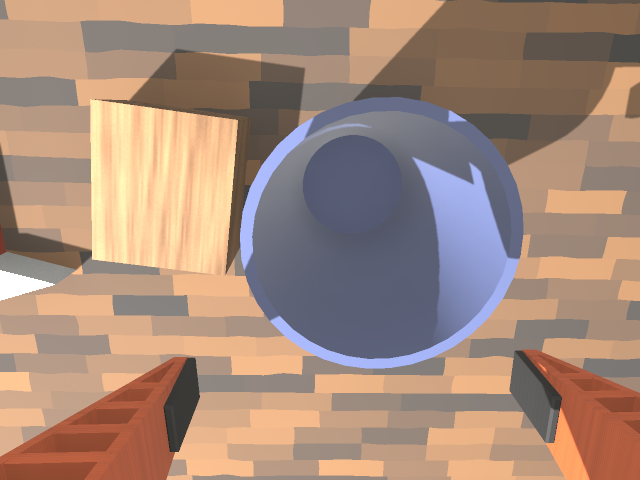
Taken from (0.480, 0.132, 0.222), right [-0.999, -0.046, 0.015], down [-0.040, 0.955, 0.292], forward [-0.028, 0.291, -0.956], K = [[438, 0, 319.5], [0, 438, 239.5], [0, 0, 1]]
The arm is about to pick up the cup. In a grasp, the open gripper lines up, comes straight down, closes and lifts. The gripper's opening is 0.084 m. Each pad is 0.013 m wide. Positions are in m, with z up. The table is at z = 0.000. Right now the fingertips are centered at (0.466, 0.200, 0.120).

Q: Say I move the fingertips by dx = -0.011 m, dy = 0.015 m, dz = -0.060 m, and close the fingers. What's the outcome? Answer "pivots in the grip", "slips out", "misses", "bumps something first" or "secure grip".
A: slips out

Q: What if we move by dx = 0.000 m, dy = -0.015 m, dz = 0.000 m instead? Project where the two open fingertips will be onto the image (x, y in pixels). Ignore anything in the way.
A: (196, 327) and (520, 320)

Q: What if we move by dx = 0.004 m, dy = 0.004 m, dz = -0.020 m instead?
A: (203, 348) and (470, 343)

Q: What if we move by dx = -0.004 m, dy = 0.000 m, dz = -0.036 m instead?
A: (236, 315) and (477, 310)

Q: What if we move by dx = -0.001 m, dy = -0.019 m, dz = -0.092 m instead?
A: (250, 221) and (434, 217)

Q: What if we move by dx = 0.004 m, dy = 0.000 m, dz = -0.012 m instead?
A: (193, 352) and (478, 346)

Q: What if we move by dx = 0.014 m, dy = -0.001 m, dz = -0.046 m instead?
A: (190, 299) and (420, 294)
